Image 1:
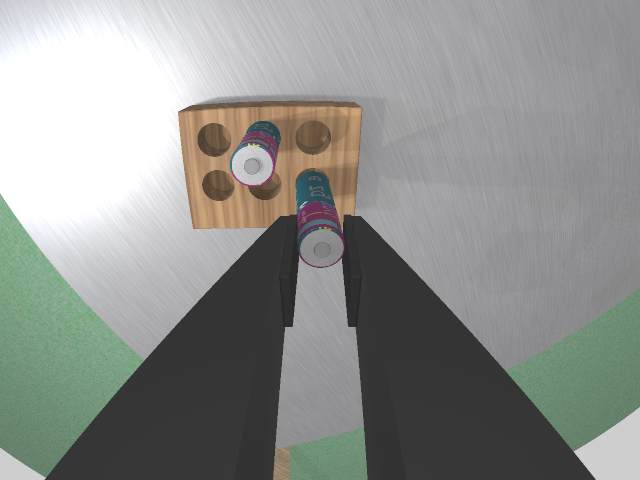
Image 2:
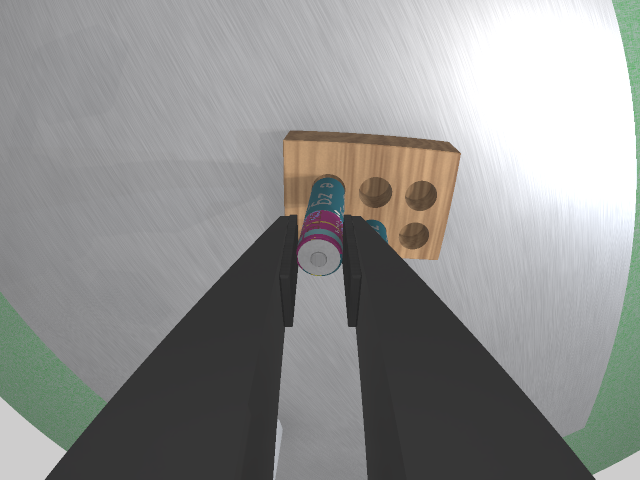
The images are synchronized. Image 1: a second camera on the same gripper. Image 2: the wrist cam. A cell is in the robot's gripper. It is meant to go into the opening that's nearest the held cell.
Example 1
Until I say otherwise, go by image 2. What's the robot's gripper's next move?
It's lined up and straight, so slide it straight in.
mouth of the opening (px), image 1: [312, 184]
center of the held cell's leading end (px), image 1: [312, 186]
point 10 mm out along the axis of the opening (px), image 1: [313, 192]
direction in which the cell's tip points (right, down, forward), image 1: [-0.07, -0.51, 0.86]
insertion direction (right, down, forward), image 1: [-0.07, -0.51, 0.86]
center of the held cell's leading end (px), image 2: [328, 192]
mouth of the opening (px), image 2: [328, 189]
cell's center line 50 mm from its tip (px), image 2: [318, 258]
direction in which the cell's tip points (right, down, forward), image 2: [0.08, -0.52, 0.85]
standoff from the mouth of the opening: 3.1 mm
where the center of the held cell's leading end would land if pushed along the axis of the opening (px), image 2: [328, 190]
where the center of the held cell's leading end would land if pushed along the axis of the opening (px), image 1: [312, 184]
